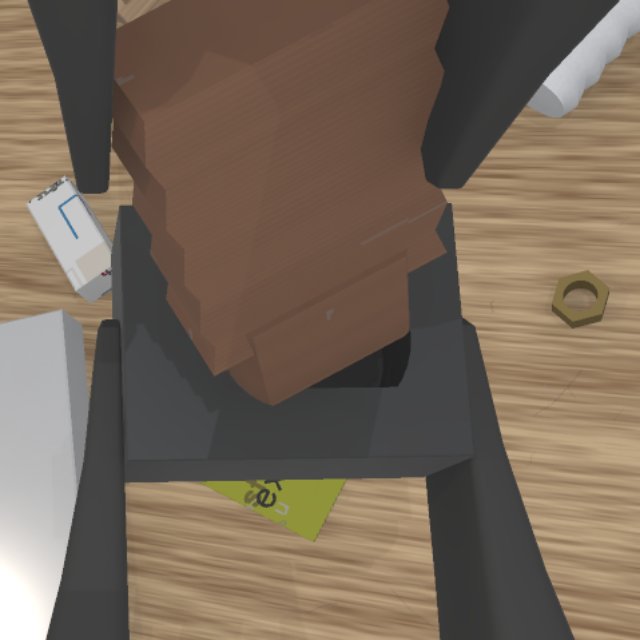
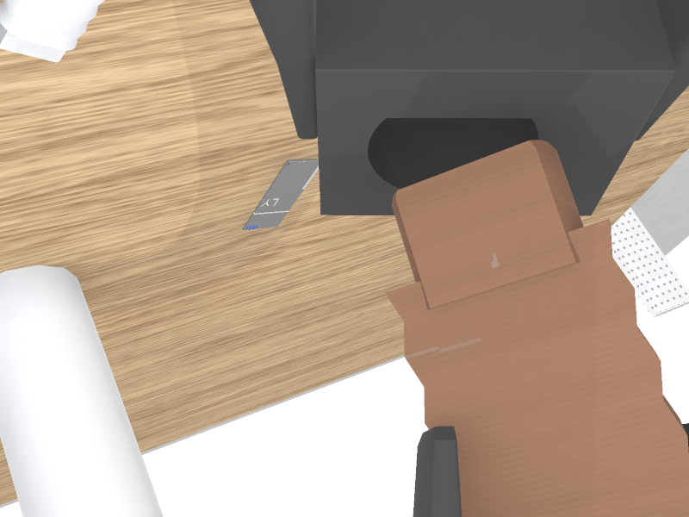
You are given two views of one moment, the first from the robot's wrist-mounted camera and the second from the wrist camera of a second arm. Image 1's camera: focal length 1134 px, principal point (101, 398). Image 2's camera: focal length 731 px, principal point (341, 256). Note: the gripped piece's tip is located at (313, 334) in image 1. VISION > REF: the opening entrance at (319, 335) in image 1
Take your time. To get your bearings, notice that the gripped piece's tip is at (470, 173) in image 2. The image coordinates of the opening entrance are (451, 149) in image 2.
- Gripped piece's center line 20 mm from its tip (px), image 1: (290, 203)
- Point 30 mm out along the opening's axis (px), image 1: (414, 231)
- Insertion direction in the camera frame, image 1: [-0.05, 0.20, 0.98]
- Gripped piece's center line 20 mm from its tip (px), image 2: (530, 354)
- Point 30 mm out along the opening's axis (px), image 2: (475, 417)
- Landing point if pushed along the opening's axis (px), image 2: (467, 144)
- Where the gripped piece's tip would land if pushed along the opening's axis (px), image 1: (304, 343)

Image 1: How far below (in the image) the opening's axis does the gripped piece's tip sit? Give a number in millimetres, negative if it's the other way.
0.9

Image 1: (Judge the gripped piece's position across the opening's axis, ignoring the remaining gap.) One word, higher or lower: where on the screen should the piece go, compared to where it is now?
higher

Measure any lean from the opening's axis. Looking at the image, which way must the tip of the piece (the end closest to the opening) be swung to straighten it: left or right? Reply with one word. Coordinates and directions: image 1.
left

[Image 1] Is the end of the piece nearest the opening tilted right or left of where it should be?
right

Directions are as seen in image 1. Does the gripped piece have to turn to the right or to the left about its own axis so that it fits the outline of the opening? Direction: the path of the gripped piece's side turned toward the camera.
Left

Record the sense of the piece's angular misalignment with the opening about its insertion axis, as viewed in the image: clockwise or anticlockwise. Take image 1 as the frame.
anticlockwise

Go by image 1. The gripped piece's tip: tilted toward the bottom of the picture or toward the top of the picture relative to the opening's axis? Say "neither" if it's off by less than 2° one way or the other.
Down

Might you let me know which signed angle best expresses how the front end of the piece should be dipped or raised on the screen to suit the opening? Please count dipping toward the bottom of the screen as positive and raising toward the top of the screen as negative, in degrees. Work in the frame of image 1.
-18°

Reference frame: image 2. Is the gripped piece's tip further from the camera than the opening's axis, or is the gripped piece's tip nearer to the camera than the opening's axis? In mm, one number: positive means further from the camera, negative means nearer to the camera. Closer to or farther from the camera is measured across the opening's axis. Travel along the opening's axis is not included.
-0.6
